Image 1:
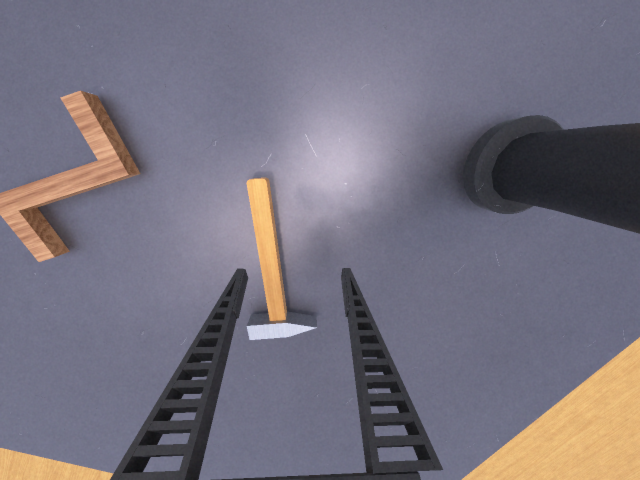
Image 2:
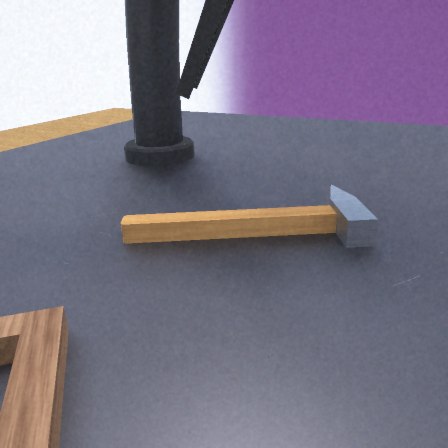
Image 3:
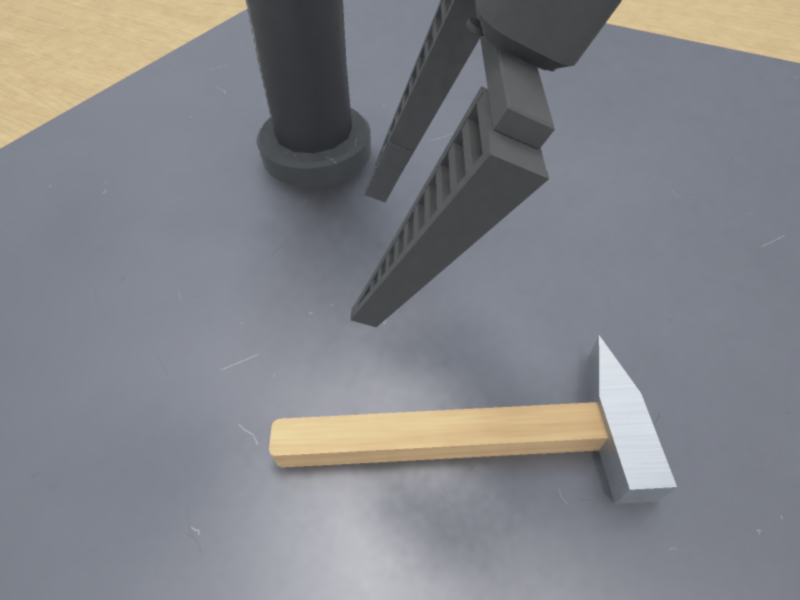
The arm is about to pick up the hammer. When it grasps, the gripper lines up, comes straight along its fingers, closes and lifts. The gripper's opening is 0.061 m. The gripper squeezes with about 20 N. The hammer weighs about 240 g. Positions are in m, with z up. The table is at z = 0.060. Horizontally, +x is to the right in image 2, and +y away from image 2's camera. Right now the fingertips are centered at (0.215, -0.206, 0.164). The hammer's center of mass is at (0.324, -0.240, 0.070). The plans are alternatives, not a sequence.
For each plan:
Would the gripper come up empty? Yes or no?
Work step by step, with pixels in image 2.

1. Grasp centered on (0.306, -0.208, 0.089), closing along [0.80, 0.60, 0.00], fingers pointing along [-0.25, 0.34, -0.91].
Open fingertips: (276, 190) and (329, 174)
Their height above the table: 0.029 m
Way in: clear.
Between the pads: nothing. They close 0.014 m to the side of it.
Answer: Yes

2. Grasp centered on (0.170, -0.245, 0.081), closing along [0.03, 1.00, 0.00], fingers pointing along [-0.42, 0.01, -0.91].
Open fingertips: (121, 228) and (140, 198)
Their height above the table: 0.021 m
Way in: clear.
Between the pads: nothing. They close 0.004 m short of it.
Answer: Yes
